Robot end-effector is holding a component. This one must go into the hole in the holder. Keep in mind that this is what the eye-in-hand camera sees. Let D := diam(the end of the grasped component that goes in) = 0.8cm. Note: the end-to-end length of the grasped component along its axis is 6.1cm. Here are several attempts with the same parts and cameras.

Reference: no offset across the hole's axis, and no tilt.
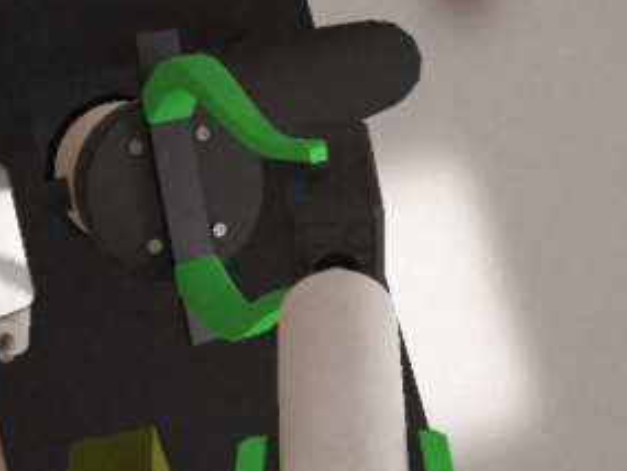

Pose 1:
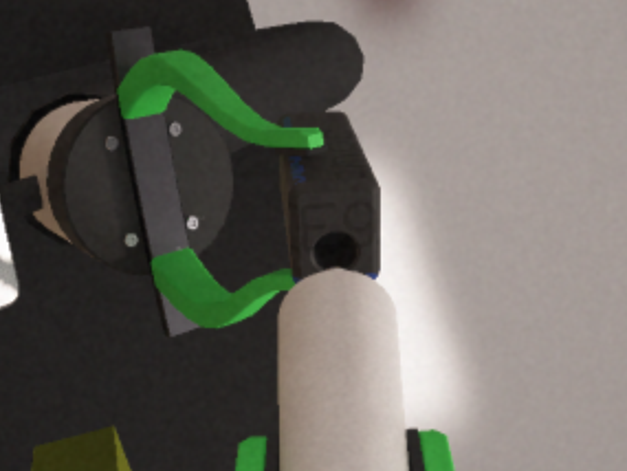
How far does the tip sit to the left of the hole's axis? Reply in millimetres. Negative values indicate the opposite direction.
+1.4
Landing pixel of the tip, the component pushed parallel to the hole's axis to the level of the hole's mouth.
(328, 252)
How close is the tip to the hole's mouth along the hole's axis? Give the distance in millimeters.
13.9 mm

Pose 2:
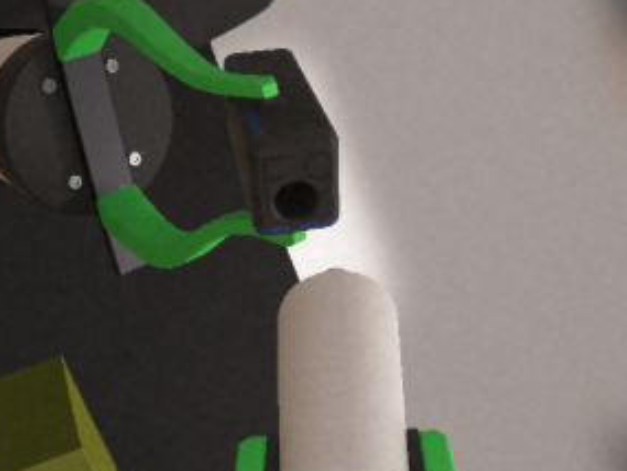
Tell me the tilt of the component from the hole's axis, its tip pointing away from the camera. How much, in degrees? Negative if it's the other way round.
+11.5
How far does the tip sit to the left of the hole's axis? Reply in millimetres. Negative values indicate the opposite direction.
-1.6
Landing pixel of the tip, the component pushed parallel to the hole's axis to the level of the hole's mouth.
(312, 224)
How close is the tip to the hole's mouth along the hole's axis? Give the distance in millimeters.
22.0 mm

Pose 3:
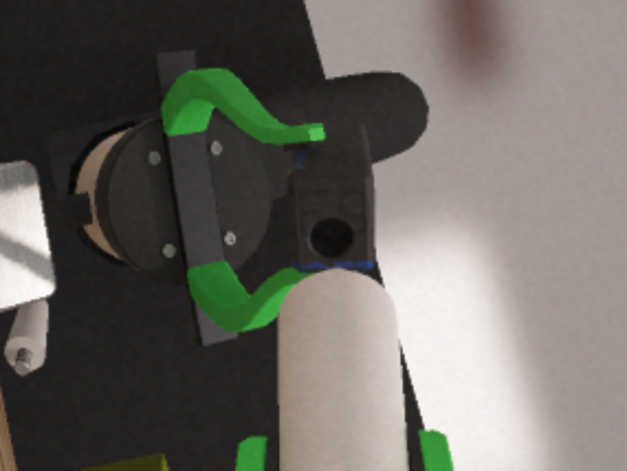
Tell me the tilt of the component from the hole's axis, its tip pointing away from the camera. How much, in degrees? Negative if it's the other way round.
-5.4
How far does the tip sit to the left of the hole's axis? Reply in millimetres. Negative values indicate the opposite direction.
-1.2
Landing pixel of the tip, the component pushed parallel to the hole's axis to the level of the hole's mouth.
(336, 242)
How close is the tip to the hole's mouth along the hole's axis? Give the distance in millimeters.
22.8 mm

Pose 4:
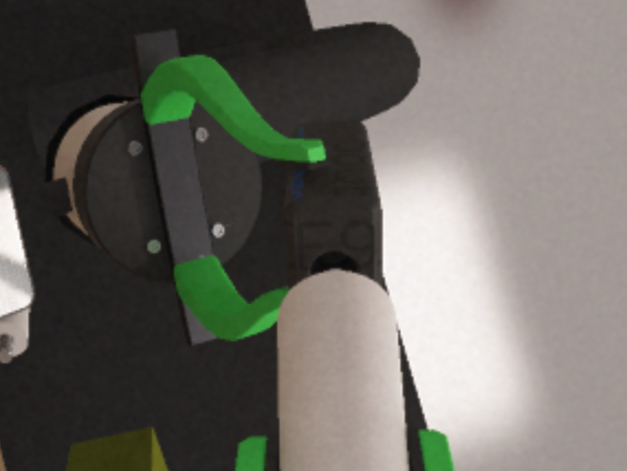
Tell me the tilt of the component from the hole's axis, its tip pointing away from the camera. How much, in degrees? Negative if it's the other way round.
+0.2
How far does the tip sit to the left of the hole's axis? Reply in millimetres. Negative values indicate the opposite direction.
-0.2
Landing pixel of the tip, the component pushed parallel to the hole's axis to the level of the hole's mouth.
(334, 273)
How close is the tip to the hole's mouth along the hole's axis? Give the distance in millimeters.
4.9 mm

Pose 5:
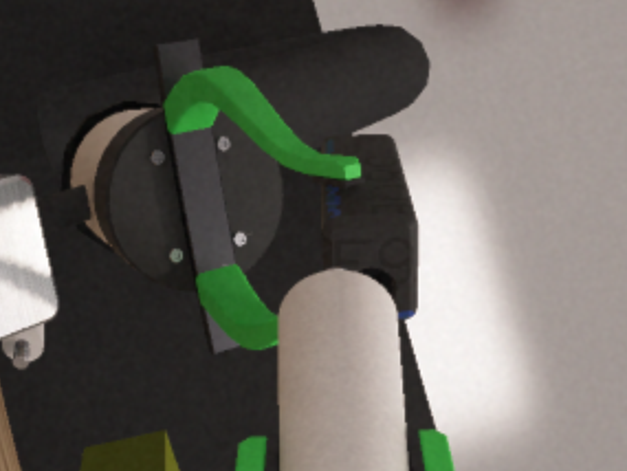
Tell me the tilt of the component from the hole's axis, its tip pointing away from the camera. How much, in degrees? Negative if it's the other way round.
0.0
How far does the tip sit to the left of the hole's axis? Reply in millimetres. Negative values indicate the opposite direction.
+6.7
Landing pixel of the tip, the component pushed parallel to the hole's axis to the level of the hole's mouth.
(335, 272)
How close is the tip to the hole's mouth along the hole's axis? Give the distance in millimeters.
4.7 mm

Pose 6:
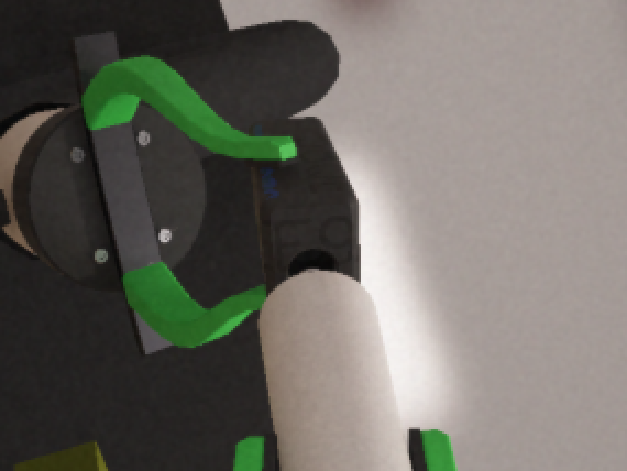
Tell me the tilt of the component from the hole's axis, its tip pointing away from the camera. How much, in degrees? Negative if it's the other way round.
+0.4
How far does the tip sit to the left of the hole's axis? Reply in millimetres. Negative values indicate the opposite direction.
+0.8
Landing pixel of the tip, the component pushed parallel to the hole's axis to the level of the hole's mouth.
(310, 278)
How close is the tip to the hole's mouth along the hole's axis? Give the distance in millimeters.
2.9 mm

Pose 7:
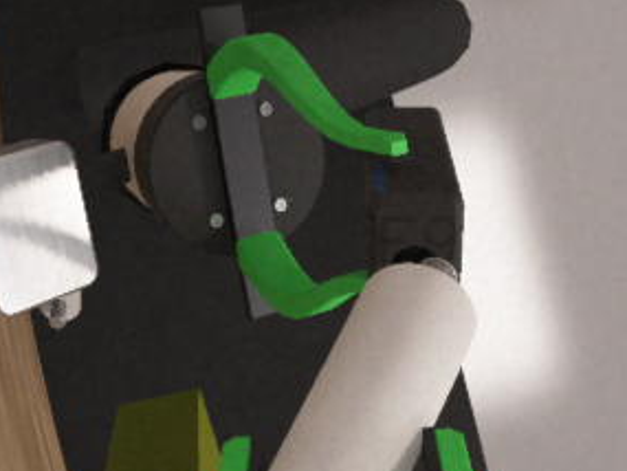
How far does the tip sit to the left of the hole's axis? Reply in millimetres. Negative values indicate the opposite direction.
-4.3
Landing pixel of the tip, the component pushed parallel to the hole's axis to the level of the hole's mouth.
(433, 251)
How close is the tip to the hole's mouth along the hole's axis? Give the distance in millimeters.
8.6 mm
